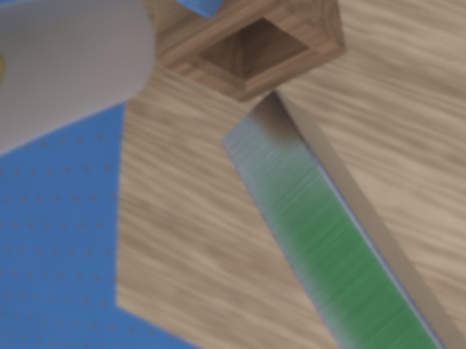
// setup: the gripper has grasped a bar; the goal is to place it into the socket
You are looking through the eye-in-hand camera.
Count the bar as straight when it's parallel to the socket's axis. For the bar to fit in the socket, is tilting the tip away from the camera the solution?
No

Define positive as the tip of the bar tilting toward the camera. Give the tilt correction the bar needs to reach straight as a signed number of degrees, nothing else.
17

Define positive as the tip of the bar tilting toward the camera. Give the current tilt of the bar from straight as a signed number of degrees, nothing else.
-17

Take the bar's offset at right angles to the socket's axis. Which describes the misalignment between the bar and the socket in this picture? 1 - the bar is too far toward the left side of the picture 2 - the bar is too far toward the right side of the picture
2

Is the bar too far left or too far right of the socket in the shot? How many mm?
Right, 1.0 mm

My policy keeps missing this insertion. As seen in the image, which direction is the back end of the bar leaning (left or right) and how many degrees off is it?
Right, 17 degrees

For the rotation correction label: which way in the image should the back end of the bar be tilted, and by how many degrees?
Left, 17°

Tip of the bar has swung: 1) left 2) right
1

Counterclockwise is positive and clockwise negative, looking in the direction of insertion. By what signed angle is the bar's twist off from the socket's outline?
-3°

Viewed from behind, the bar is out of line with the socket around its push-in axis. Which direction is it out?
Clockwise

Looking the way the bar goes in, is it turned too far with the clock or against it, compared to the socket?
With it

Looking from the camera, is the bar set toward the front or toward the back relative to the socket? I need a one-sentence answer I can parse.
It is set toward the back.

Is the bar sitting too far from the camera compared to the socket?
Yes
